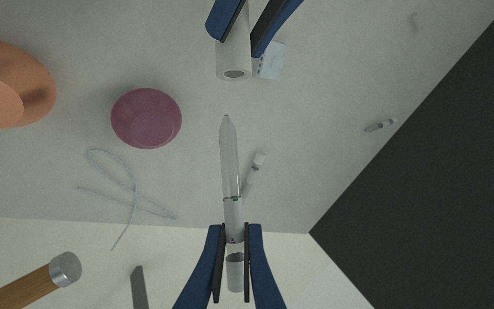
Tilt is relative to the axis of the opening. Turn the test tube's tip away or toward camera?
toward
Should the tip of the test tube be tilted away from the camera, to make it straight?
No
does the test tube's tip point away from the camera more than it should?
yes
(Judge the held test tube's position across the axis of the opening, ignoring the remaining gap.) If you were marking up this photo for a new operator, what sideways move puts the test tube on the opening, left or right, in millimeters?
Right, 5.3 mm
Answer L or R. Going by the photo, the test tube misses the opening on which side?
L
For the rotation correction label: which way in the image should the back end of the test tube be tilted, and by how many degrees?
Left, 2°
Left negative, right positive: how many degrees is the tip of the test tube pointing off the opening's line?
-2°
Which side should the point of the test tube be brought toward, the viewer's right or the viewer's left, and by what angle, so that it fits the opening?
The viewer's right, 2°
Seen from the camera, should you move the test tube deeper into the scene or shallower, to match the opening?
Deeper
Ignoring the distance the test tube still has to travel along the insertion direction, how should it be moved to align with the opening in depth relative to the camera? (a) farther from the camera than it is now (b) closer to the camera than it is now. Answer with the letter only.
a
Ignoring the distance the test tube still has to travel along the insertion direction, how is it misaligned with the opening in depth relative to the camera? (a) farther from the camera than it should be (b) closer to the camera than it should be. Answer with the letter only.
b
